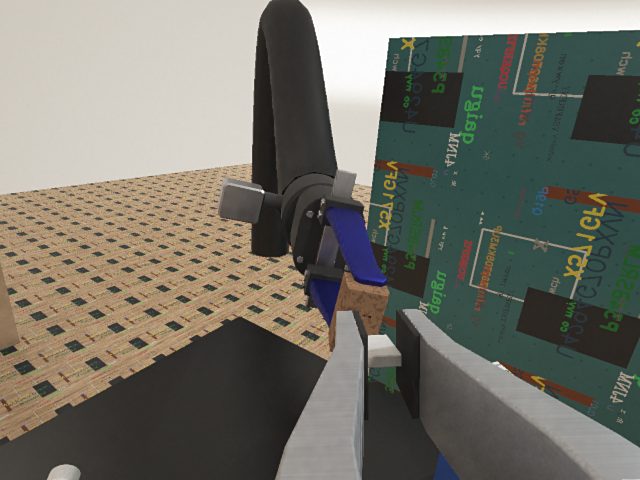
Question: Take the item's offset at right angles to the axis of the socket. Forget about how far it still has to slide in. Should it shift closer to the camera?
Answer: No
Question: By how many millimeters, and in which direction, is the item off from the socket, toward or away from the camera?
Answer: 5.5 mm toward the camera
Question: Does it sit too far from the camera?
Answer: No.
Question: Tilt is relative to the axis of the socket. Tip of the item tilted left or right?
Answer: Left
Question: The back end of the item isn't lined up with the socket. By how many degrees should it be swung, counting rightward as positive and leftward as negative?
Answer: -6°
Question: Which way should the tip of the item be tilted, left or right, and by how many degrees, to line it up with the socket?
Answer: Right, 6 degrees
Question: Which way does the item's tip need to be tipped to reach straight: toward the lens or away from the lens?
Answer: Toward the lens, by 13°.
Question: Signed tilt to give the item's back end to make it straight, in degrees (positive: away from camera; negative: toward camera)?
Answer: +13°
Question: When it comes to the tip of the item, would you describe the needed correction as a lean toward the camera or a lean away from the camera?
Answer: Toward
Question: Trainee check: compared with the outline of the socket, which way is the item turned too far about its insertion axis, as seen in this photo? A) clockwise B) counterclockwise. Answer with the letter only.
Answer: B
